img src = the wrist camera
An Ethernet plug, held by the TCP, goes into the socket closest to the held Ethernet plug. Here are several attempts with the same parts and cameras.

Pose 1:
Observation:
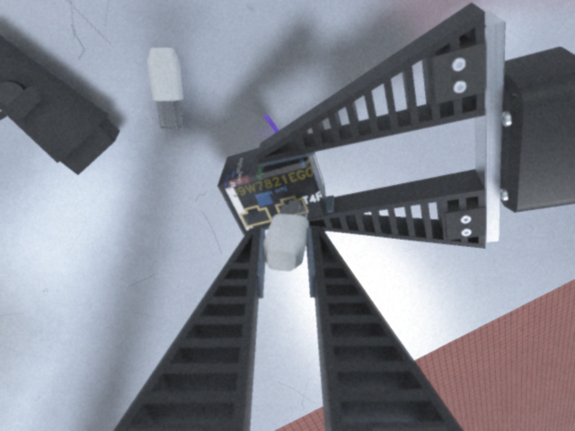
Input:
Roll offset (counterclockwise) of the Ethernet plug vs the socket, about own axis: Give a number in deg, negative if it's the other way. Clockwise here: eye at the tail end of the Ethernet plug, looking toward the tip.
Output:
-19

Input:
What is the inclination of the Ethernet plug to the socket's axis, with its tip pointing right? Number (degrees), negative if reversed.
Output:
7

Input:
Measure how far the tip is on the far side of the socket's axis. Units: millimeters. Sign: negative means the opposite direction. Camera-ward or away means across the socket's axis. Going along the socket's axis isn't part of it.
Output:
0

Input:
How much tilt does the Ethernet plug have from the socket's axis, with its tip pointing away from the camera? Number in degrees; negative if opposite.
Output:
9

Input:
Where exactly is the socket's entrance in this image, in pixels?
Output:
(291, 208)

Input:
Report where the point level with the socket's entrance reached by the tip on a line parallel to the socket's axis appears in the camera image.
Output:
(294, 207)

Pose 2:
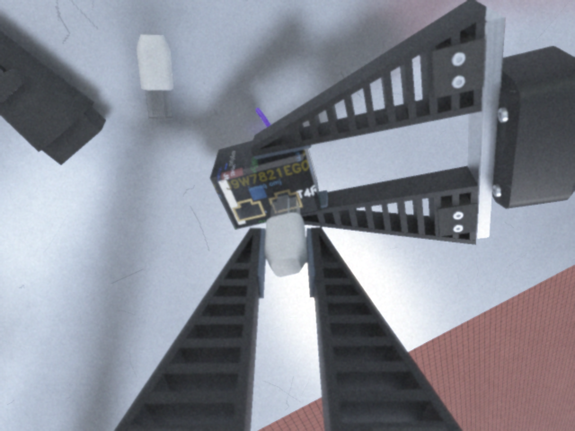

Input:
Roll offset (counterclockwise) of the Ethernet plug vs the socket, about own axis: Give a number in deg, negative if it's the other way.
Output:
0

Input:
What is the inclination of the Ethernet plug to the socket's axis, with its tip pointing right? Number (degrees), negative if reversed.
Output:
0

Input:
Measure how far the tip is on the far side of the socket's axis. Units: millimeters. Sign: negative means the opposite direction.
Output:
0

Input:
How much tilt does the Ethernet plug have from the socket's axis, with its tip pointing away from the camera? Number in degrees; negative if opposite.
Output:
0

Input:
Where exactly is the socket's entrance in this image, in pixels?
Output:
(285, 202)

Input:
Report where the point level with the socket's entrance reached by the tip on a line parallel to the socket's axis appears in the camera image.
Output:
(285, 202)
